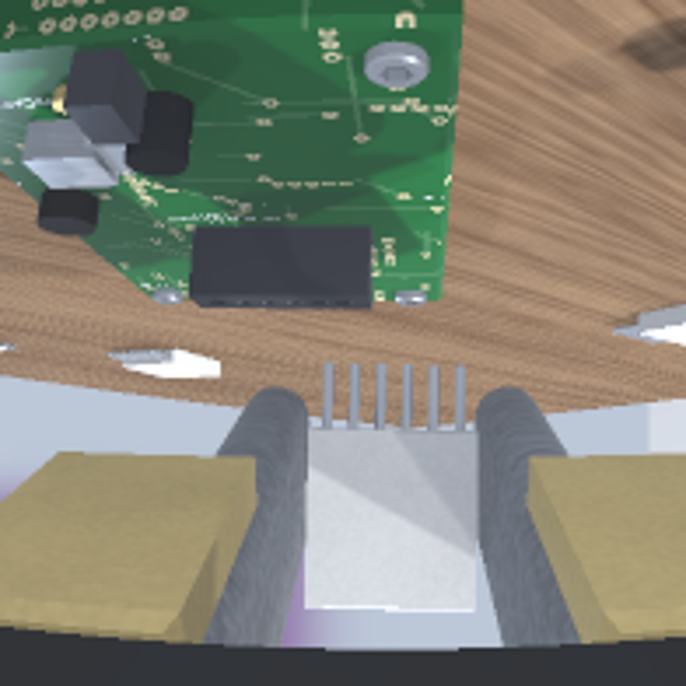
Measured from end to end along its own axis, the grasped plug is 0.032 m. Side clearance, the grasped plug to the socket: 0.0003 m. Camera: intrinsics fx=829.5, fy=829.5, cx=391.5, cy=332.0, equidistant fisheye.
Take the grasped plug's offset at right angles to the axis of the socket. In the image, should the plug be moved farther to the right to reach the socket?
No

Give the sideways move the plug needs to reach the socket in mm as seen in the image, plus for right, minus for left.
-15.7 mm

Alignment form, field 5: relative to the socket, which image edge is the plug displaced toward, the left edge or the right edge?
Right edge
